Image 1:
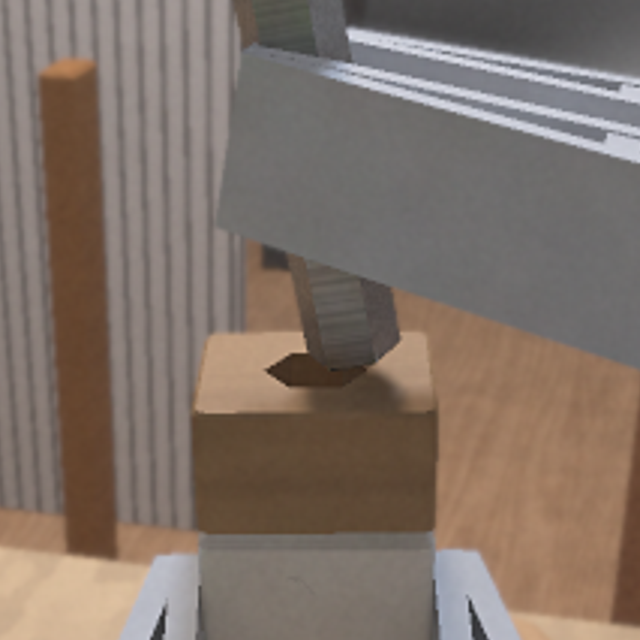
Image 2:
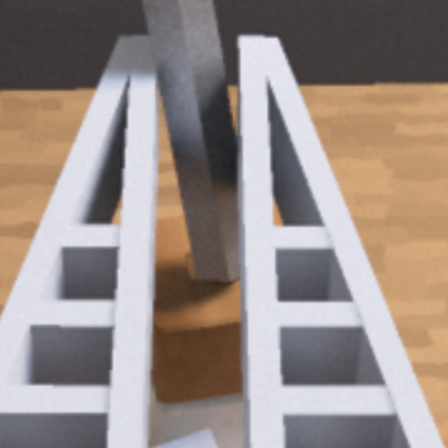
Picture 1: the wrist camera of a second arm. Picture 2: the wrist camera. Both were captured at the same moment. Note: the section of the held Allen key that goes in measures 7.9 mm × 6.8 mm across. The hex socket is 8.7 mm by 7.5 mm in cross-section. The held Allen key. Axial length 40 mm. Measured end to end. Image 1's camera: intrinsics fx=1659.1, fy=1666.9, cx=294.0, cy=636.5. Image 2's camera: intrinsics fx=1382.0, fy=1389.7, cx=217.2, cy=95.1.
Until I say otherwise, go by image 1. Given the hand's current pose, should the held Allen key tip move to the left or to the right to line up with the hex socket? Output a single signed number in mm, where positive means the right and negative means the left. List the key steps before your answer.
Tip at [355, 351], hex socket at [315, 370]
Gap along the axis ≈ 1.6 mm
Pushed straight in, it lands at [354, 369]
Its miss has a component of 39.0 px to the right
Scale that way ≈ 12.04 px/mm
Offset = 39.0 / 12.04 = 3.2 mm
Final answer: -3.2

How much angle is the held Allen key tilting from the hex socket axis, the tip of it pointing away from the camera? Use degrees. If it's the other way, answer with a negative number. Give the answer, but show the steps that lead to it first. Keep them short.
If it were straight, the held Allen key would be seen about 69° from end-on
It's seen about 63° from end-on
Its tail end leans 69 - 63 = 6° nearer to the camera, so its tip points further from the camera
Final answer: +6

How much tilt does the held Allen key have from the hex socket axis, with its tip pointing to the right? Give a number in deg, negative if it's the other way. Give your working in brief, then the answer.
Tip at [355, 351]
20 mm back along its center line: [309, 114]
If it were straight, that would be at [355, 102]
The difference has a component of 46.4 px to the left
At about 13.17 px/mm, that's 46.4 / 13.17 = 3.5 mm
Its tail end leans asin(3.5 / 20) = 10° that way, so its tip points to the right
Final answer: +10

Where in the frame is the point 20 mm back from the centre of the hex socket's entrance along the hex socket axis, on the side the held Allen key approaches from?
[313, 124]

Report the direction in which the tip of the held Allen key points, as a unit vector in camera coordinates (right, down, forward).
[0.19, 0.79, 0.58]

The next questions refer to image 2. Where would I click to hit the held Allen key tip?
[226, 267]

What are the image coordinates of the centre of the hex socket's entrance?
[220, 261]

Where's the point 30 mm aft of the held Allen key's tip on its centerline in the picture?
[178, 8]

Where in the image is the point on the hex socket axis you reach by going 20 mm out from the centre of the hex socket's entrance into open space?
[215, 108]

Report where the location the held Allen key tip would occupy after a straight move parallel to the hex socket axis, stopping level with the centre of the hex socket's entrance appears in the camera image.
[226, 279]

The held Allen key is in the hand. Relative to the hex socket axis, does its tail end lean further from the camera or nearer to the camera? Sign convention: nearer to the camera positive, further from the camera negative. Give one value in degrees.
-9

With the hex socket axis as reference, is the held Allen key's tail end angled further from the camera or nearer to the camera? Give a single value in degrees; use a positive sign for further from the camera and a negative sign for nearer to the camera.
+9
